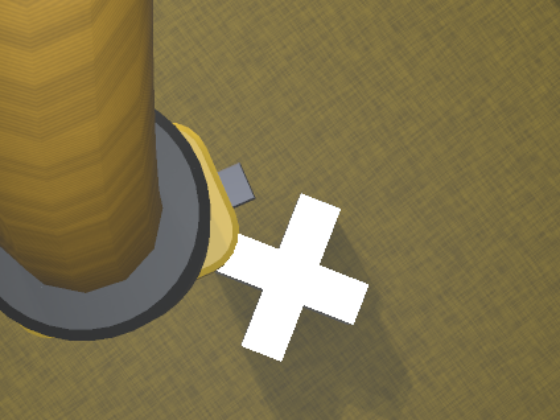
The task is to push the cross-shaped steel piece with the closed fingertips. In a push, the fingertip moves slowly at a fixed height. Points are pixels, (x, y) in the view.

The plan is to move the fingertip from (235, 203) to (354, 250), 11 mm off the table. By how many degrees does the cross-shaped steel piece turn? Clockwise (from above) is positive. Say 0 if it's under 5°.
53
